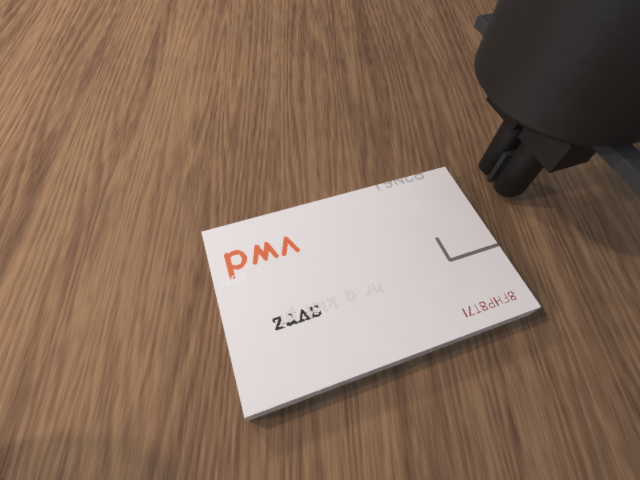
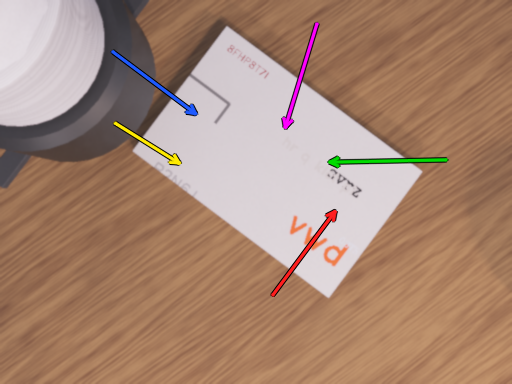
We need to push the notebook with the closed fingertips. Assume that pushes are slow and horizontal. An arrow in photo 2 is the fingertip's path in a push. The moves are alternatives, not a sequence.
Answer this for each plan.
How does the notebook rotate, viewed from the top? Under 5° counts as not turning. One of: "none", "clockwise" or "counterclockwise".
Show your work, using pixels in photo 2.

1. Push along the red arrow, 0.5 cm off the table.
Center of mass: [277, 162]
Path: [272, 294] to [335, 211]
Looking along the push, its line passes 4.1 cm right of the center of mass.
Pushing on the right turns it counterclockwise.
Answer: counterclockwise

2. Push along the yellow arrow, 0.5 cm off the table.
Center of mass: [277, 162]
Path: [115, 123] to [179, 163]
Looking along the push, its line passes 2.9 cm right of the center of mass.
Pushing on the right turns it counterclockwise.
Answer: counterclockwise
